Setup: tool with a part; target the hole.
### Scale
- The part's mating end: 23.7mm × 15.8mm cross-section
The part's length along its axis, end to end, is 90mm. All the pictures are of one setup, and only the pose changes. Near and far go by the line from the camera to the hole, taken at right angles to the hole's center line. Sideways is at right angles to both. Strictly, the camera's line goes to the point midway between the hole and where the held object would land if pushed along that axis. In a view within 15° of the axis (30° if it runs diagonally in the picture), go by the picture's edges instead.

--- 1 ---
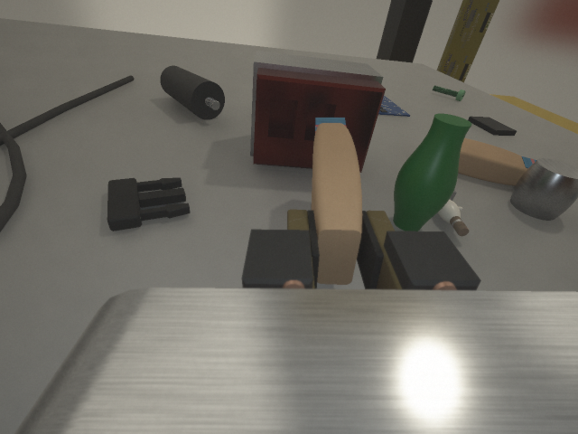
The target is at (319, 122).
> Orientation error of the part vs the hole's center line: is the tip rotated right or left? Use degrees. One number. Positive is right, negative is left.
7.9
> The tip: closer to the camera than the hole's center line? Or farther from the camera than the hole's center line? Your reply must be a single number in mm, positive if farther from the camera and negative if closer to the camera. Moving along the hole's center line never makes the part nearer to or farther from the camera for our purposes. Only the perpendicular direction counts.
-0.4
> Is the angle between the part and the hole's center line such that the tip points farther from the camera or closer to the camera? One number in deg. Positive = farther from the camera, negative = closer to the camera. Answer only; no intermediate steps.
-3.3
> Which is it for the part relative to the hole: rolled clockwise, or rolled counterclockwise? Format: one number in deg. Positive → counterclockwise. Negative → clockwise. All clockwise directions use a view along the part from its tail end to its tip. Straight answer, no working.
7.7
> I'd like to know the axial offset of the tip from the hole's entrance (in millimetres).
24.7 mm

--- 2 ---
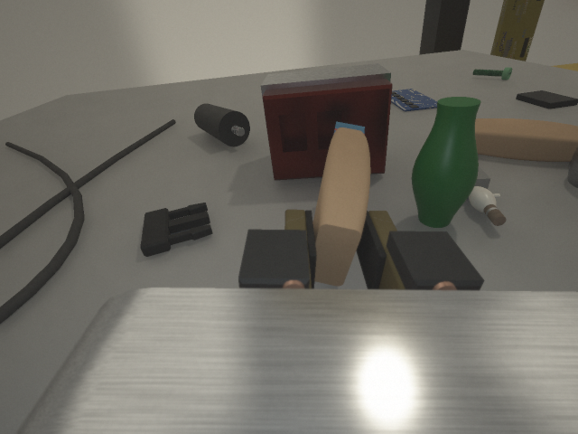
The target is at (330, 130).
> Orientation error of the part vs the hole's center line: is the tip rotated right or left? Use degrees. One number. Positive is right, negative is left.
9.7
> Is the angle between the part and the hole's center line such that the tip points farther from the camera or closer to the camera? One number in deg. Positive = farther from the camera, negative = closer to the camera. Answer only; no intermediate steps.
-3.6
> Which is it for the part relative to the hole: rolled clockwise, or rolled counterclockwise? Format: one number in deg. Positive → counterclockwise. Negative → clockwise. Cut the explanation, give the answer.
-12.5
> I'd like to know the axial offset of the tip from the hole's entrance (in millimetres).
23.1 mm

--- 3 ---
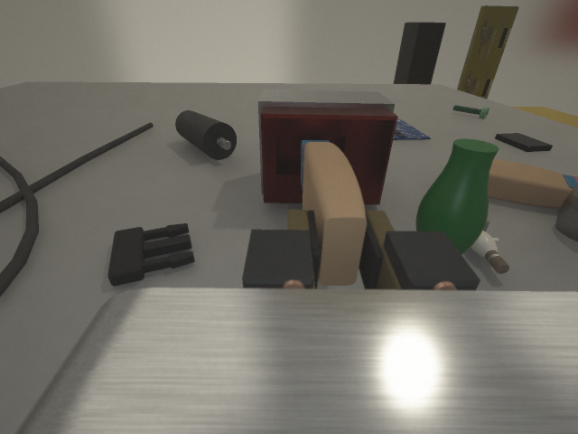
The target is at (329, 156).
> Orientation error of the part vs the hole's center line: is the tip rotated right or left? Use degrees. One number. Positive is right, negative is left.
-2.2
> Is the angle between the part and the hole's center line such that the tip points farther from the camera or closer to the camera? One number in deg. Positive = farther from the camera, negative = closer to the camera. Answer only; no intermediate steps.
-1.1
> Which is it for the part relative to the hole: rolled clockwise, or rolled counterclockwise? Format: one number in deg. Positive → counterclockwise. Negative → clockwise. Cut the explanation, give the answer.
0.3
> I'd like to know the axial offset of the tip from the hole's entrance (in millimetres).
1.8 mm
